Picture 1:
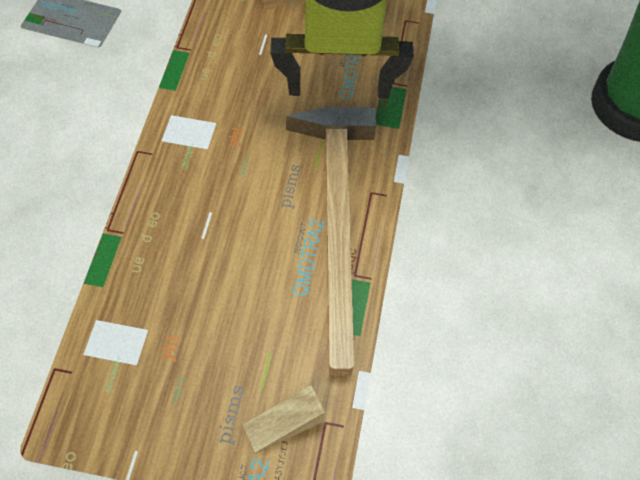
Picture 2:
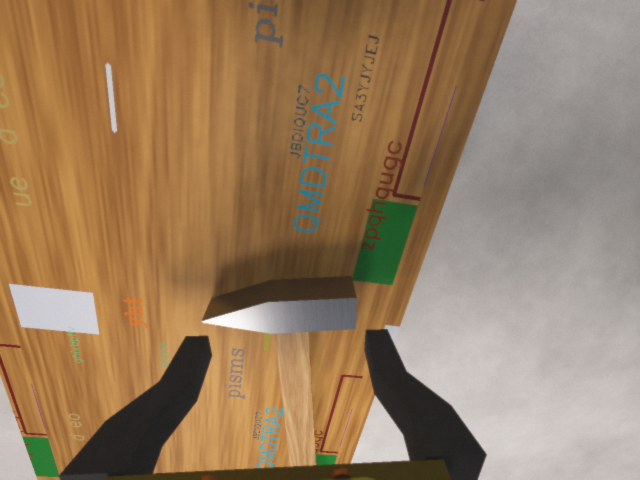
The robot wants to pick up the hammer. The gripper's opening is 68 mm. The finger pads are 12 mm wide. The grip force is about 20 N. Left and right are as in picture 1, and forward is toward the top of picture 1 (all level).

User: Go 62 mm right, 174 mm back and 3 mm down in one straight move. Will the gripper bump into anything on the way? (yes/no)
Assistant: no
